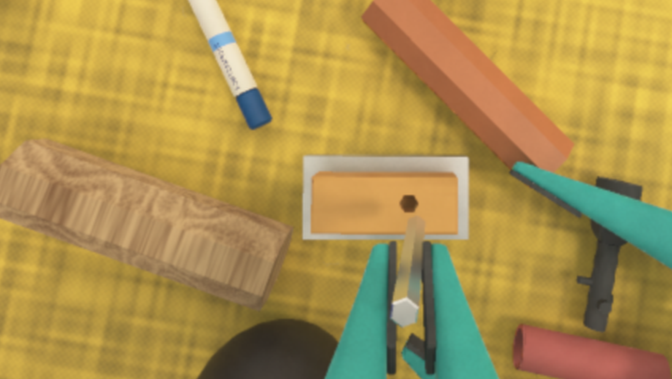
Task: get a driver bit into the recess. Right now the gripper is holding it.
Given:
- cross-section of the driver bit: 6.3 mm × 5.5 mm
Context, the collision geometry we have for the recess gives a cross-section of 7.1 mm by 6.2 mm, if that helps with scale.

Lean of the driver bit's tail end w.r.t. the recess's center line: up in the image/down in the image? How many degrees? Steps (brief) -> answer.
Tip at [416, 224]
50 mm back along its center line: [407, 288]
If it were straight, that would be at [422, 272]
The difference has a component of 17.0 px down in the image
At about 4.59 px/mm, that's 17.0 / 4.59 = 3.7 mm
Its tail end leans asin(3.7 / 50) = 4° that way, so its tip points up in the image
Answer: down, 4 degrees
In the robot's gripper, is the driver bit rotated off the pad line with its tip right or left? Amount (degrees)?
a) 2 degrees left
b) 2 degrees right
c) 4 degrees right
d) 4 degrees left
c
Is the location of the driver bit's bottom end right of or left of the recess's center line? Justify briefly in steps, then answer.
Tip at [416, 224], recess at [408, 203]
Gap along the axis ≈ 23.6 mm
Pushed straight in, it lands at [414, 210]
Its miss has a component of 5.3 px right
Scale that way ≈ 2.81 px/mm
Offset = 5.3 / 2.81 = 1.9 mm
Answer: right
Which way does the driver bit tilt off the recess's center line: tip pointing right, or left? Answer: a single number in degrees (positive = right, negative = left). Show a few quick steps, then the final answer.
Tip at [416, 224]
50 mm back along its center line: [407, 288]
If it were straight, that would be at [422, 272]
The difference has a component of 15.2 px left
At about 4.49 px/mm, that's 15.2 / 4.49 = 3.4 mm
Its tail end leans asin(3.4 / 50) = 4° that way, so its tip points right
Answer: 4
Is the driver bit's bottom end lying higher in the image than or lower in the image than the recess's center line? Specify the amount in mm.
lower, 2.5 mm
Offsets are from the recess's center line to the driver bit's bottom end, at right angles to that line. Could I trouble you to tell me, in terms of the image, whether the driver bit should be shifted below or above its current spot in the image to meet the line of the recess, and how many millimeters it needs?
Above, 2.5 mm
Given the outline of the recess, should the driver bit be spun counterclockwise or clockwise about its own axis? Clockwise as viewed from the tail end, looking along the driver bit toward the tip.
clockwise
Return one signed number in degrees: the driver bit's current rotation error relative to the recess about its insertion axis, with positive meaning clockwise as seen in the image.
-21
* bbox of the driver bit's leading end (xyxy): [406, 215, 425, 234]
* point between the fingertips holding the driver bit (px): [409, 254]
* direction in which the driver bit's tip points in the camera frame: [0.05, -0.01, 1.00]
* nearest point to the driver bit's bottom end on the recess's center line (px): [410, 216]
